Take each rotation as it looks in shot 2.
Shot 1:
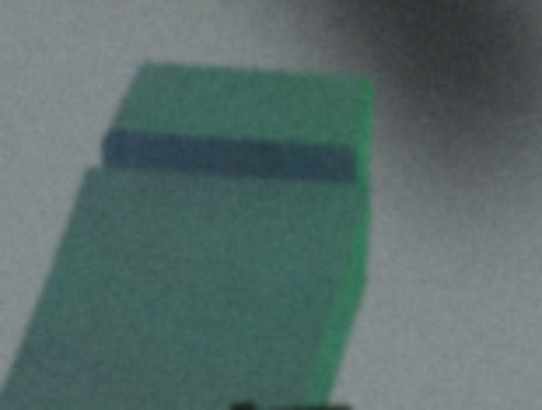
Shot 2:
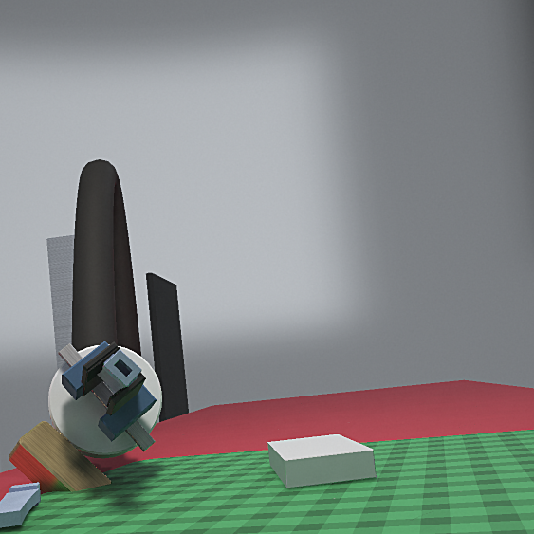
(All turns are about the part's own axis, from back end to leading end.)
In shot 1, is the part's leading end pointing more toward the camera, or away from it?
Away
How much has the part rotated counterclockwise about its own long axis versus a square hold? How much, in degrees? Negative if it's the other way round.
7
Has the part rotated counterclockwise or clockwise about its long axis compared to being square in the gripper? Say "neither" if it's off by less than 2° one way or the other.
Counterclockwise
